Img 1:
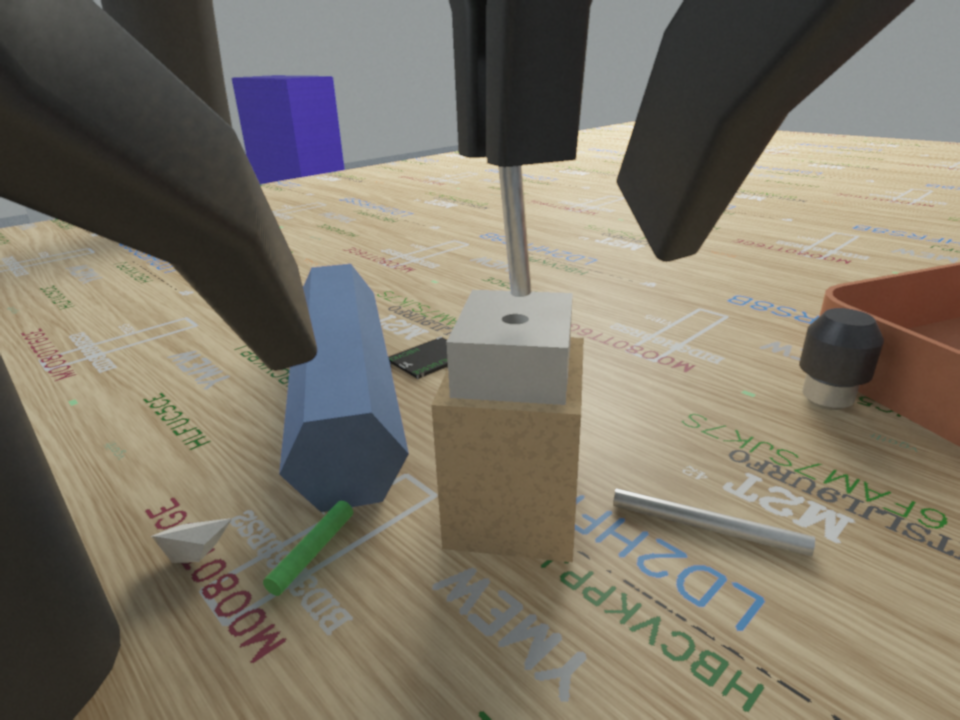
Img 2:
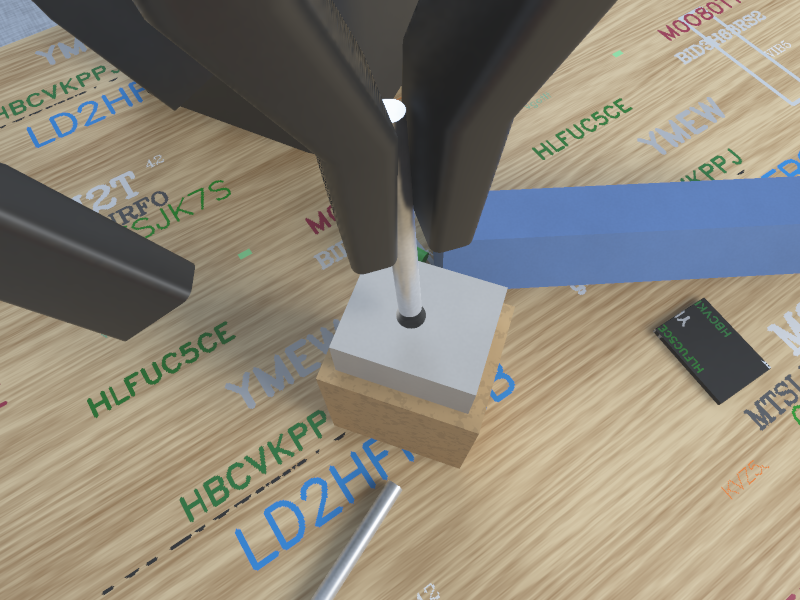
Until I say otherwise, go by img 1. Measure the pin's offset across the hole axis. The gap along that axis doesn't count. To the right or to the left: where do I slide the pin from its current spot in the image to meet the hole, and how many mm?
To the left, 1.5 mm

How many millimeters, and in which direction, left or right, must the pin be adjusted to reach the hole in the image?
1.5 mm, left

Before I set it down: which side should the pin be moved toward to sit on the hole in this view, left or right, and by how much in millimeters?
Left, 1.5 millimeters

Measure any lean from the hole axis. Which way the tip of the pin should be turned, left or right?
It should be turned to the left.

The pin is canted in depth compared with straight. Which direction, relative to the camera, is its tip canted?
Away from the camera

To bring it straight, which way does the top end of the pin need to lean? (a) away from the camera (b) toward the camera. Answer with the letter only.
a

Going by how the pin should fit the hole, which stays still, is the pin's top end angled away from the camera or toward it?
The top end is angled 6 degrees toward the camera.
